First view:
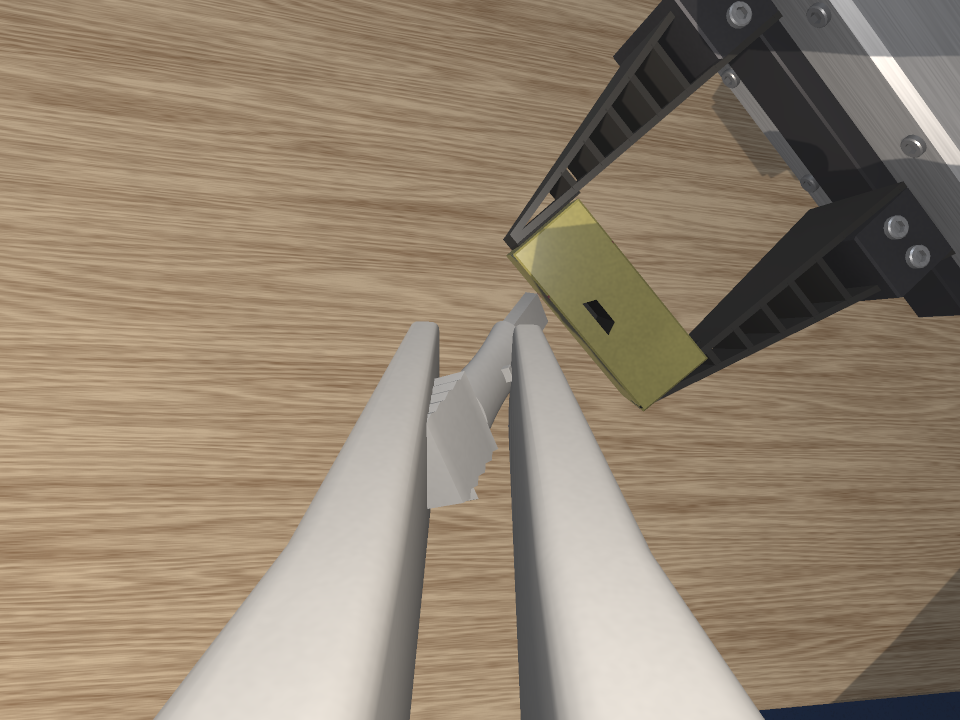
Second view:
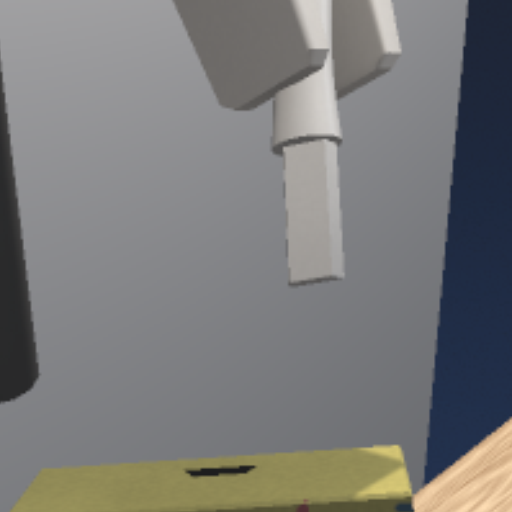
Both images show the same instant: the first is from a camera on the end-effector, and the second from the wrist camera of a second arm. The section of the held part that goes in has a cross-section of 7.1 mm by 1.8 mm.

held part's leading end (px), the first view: [538, 308]
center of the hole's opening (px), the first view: [600, 315]
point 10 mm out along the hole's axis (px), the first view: [611, 319]
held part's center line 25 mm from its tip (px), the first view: [495, 369]
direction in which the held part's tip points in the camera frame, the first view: [0.31, -0.41, 0.86]
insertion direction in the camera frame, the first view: [-0.04, -0.13, 0.99]
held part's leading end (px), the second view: [313, 281]
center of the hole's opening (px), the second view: [220, 471]
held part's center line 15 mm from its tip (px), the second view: [307, 163]
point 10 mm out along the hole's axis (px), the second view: [213, 384]
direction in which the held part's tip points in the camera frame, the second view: [0.06, 0.95, -0.31]
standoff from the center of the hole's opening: 19 mm
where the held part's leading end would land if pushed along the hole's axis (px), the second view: [323, 439]
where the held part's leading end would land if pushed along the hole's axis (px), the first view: [526, 302]
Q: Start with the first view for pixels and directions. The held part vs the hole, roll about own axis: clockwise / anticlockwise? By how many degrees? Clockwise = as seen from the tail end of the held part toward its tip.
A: clockwise, 19.7 deg
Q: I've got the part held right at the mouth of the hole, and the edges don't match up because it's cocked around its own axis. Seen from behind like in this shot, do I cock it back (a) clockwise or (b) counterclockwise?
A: b
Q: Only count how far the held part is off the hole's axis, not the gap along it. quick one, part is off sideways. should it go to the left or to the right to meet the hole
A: to the right
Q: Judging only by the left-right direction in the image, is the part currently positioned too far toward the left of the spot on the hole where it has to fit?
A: Yes
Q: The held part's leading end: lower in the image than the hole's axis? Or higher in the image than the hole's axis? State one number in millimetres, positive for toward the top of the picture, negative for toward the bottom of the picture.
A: +3
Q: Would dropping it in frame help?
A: Yes
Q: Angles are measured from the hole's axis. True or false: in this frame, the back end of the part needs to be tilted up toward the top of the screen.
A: True
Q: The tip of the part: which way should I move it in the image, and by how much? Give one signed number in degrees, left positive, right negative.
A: 20.1°
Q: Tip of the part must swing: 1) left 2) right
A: 1
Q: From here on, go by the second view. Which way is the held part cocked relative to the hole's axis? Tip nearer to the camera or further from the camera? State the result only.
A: nearer
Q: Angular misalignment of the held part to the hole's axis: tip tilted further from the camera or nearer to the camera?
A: nearer
